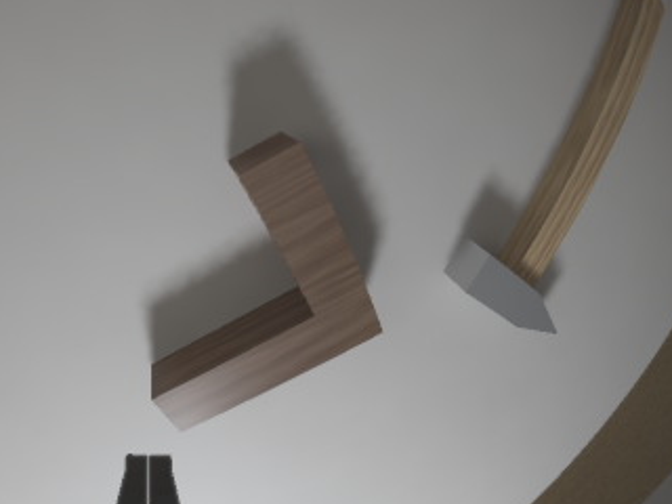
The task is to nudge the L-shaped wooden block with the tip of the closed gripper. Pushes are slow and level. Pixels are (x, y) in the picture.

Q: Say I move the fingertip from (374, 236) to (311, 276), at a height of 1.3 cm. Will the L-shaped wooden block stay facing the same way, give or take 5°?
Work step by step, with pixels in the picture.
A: In the picture, it goes mostly left.
The center of mass is at (276, 304).
The push's line passes through the center of mass.
Pushing left, through the center of mass, slides it with almost no turn.
Answer: Yes.
